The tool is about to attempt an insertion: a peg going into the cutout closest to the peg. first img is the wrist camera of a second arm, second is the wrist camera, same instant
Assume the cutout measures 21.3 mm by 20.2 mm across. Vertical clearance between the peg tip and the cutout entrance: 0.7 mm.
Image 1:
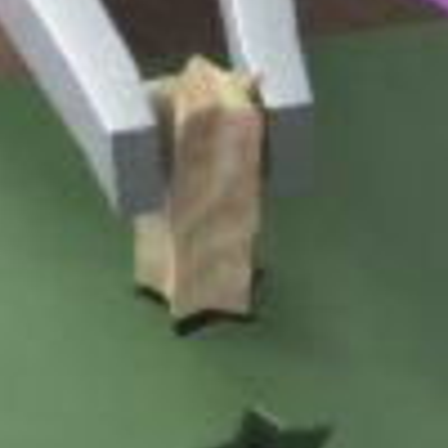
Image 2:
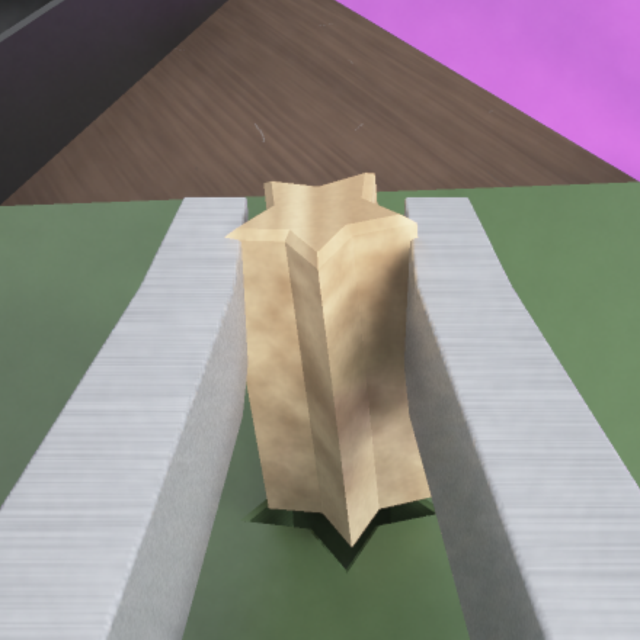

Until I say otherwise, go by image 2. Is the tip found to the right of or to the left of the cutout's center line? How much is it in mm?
Right, 1 mm

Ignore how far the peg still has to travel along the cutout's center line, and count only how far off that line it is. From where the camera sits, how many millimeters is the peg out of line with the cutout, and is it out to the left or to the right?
1 mm, to the right

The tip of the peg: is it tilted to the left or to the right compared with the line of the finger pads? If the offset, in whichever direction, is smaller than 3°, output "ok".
Right

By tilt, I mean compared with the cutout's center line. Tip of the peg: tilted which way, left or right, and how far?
4° to the right

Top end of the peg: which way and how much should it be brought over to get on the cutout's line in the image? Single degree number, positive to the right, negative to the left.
4°

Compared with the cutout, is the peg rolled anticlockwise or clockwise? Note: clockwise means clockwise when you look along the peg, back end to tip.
Clockwise

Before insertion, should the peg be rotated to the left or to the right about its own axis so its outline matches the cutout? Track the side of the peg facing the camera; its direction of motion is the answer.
Right
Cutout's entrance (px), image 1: (206, 292)
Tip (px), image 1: (199, 289)
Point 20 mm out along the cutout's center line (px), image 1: (202, 188)
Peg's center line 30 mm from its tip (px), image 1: (207, 127)
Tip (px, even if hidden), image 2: (350, 488)
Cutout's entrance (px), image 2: (341, 493)
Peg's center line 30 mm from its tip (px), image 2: (324, 269)
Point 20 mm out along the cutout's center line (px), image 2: (337, 353)
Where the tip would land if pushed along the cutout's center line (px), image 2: (350, 493)
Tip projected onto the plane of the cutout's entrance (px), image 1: (199, 293)
